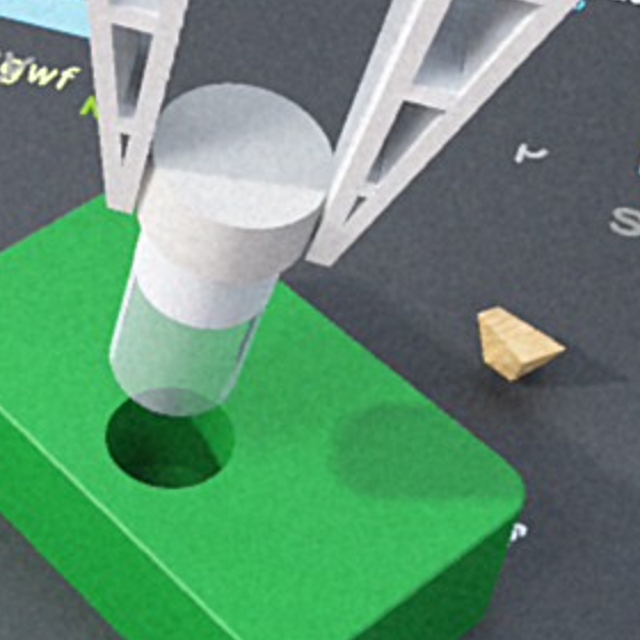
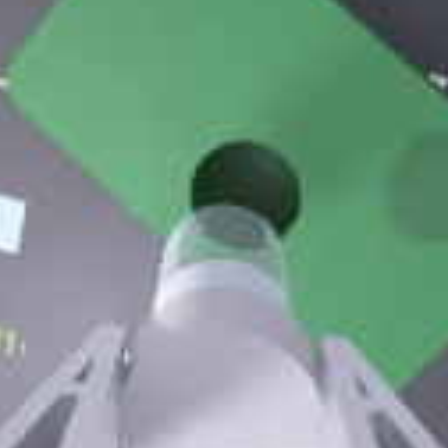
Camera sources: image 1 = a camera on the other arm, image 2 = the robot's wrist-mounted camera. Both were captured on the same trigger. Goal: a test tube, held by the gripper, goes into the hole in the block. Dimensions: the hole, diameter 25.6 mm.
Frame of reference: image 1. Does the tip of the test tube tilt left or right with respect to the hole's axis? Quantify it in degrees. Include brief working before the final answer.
Tip at [173, 363]
50 mm back along its center line: [232, 187]
If it were straight, that would be at [184, 152]
The difference has a component of 49.1 px right
At about 6.47 px/mm, that's 49.1 / 6.47 = 7.6 mm
Its back end leans asin(7.6 / 50) = 9° that way, so its tip points left
Answer: left, 9°
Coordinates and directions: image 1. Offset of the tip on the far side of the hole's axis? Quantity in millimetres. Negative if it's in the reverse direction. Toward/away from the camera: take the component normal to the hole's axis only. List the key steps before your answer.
Image 1: tip at [173, 363], hole at [170, 436]
Image 2: tip at [224, 259], hole at [244, 196]
Let g be the gap along the axis, d the offset away from image 1's camera, and s the offset to the right in image 1
s ≈ -0.2 mm
In image 1 it looks 13.2 mm out along the axis: 0.63 g + 0.78 d = 13.2
In image 2 it looks 12.3 mm out along the axis: 0.25 g - 0.73 d - 0.64 s = 12.3
Solving: g = 29.2 mm, d = -6.7 mm
Answer: -6.7
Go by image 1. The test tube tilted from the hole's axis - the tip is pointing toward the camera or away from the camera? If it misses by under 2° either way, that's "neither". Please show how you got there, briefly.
Tip at [173, 363]
50 mm back along its center line: [232, 187]
If it were straight, that would be at [184, 152]
The difference has a component of 27.7 px toward the camera
At about 4.39 px/mm, that's 27.7 / 4.39 = 6.3 mm
Its back end leans asin(6.3 / 50) = 7° that way, so its tip points away from the camera
Answer: away
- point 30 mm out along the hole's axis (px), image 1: [175, 334]
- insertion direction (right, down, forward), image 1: [0.03, 0.61, 0.79]
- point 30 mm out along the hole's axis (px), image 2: [221, 227]
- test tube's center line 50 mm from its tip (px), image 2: [220, 395]
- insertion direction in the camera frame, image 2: [0.21, -0.12, 0.97]
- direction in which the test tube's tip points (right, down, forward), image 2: [0.04, -0.23, 0.97]
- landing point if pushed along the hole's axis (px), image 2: [246, 224]
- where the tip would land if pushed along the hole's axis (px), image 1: [167, 463]
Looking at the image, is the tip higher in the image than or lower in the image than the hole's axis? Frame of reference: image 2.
lower
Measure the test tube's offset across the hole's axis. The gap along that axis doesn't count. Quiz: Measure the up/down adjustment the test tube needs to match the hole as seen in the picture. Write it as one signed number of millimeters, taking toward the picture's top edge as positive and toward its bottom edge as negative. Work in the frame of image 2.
+6.5 mm
